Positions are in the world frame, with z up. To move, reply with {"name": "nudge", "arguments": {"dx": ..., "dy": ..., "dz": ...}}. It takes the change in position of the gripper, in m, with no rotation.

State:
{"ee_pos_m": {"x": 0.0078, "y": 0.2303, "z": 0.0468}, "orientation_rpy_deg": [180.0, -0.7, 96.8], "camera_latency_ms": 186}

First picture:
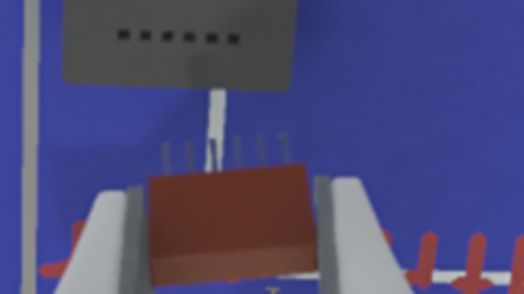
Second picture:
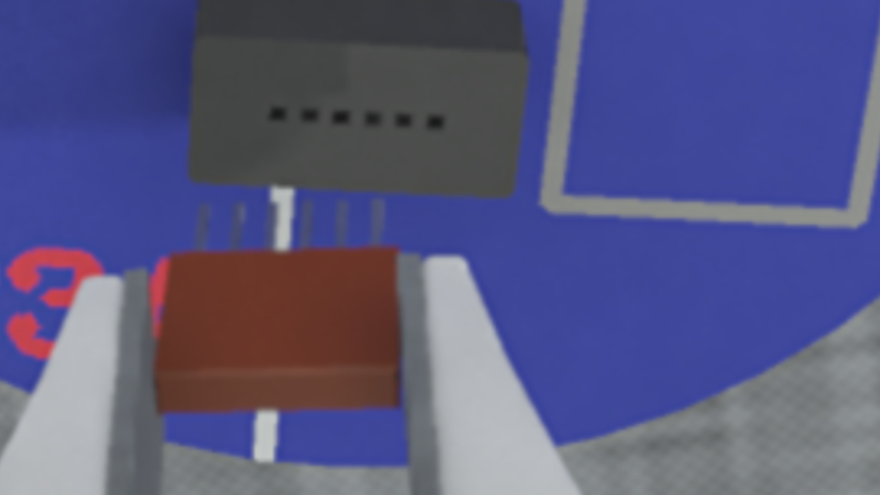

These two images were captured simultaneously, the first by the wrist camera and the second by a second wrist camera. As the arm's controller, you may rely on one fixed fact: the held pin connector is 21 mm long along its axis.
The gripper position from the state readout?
{"x": 0.0078, "y": 0.2303, "z": 0.0468}

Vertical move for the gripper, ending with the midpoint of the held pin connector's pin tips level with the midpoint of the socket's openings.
{"name": "nudge", "arguments": {"dx": 0.0000, "dy": 0.0000, "dz": -0.0157}}
